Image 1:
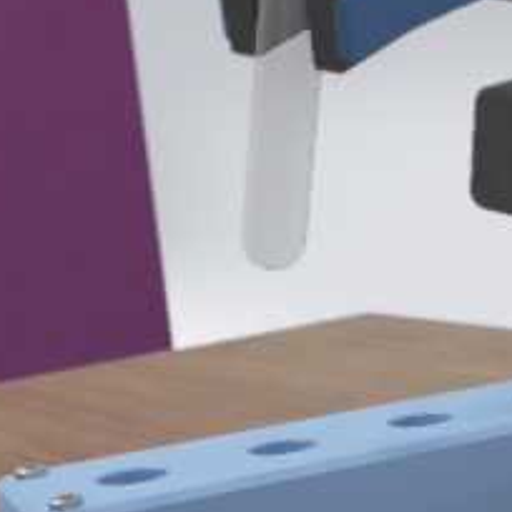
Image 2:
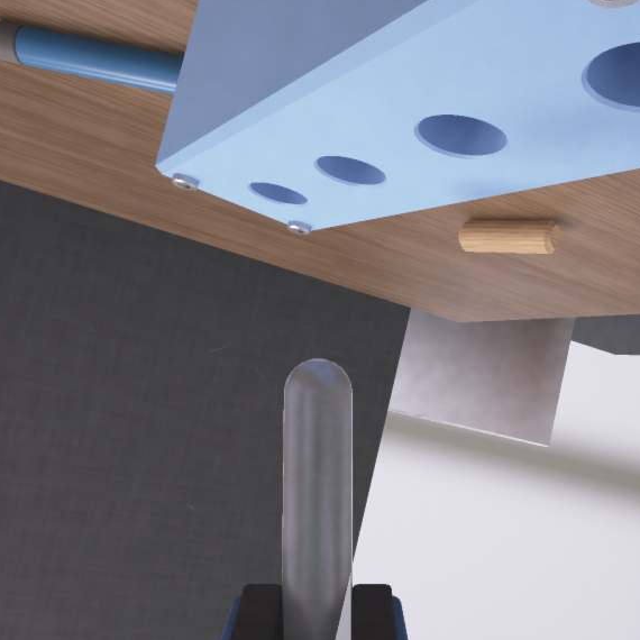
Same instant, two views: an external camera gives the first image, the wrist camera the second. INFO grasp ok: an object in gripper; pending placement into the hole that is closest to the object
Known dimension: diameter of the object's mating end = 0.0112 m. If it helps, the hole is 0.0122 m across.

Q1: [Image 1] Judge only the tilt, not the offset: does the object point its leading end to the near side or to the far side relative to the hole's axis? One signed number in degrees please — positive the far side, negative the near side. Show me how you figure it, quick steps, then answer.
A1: If it were straight, the object would be seen about 84° from end-on
It's seen about 77° from end-on
Its back end leans 84 - 77 = 7° to the near side, so its leading end points to the far side
Answer: 7
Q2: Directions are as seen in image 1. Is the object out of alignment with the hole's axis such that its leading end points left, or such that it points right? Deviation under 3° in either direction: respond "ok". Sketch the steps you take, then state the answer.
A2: Leading end at [271, 268]
30 mm back along its center line: [285, 99]
If it were straight, that would be at [250, 97]
The difference has a component of 34.2 px right
At about 5.9 px/mm, that's 34.2 / 5.9 = 5.8 mm
Its back end leans asin(5.8 / 30) = 11° that way, so its leading end points left
Answer: left
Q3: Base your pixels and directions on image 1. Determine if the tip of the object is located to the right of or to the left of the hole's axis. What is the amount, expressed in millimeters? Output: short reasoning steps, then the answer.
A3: Leading end at [271, 268], hole at [283, 446]
Gap along the axis ≈ 32.3 mm
Pushed straight in, it lands at [293, 446]
Its miss has a component of 10.0 px right
Scale that way ≈ 5.67 px/mm
Offset = 10.0 / 5.67 = 1.8 mm
Answer: right, 1.8 mm
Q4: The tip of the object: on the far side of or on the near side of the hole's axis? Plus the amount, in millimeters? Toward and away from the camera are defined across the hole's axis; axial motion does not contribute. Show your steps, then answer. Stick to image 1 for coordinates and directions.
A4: Image 1: leading end at [271, 268], hole at [283, 446]
Image 2: leading end at [318, 359], hole at [350, 172]
Let g be the gap along the axis, d the offset away from image 1's camera, and s the offset to the right in image 1
s ≈ 1.8 mm
In image 1 it looks 31.3 mm out along the axis: 0.98 g + 0.21 d = 31.3
In image 2 it looks 2.0 mm across the axis (right is positive): -0.68 d + 0.73 s = 2.0
Solving: g = 32.2 mm, d = -1.0 mm
Answer: near side, 1.0 mm
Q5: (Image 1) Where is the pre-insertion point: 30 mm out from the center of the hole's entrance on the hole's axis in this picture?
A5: [262, 281]
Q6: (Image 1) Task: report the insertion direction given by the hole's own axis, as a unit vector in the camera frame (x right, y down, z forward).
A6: [0.08, 0.98, 0.18]
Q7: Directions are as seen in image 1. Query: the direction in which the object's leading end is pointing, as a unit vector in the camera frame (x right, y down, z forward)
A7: [-0.13, 0.96, 0.25]
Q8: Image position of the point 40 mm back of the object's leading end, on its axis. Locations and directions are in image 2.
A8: [317, 610]
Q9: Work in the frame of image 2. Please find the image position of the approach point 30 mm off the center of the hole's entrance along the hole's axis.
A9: [309, 343]
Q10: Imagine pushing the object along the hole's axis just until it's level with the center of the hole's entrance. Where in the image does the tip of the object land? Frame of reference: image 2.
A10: [362, 174]
